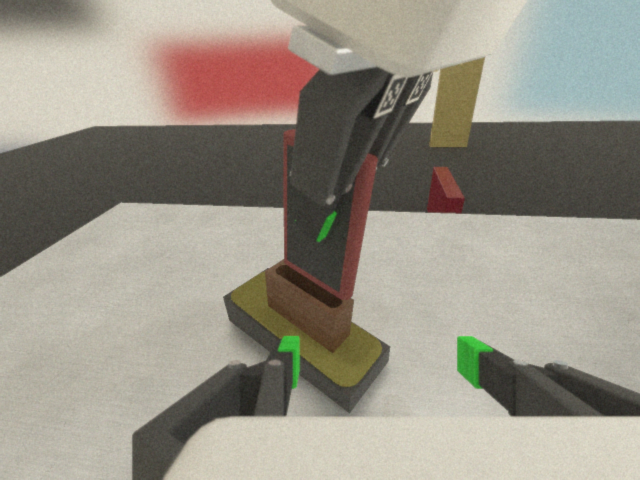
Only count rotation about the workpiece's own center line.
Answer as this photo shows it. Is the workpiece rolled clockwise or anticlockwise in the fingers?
clockwise
